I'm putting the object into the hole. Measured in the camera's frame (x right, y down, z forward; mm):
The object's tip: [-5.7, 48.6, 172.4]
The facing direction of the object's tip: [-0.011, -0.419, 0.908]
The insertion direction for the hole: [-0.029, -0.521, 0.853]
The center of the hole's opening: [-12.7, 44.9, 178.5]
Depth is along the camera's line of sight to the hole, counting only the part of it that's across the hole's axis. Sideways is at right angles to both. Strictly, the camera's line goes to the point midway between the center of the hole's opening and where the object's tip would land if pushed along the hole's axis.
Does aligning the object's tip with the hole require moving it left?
Yes

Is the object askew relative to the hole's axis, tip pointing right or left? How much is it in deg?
Right, 1°

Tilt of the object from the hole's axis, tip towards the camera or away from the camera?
Away

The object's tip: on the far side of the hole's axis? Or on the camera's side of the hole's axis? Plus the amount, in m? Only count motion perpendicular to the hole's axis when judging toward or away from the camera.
Camera's side, 0.0003 m
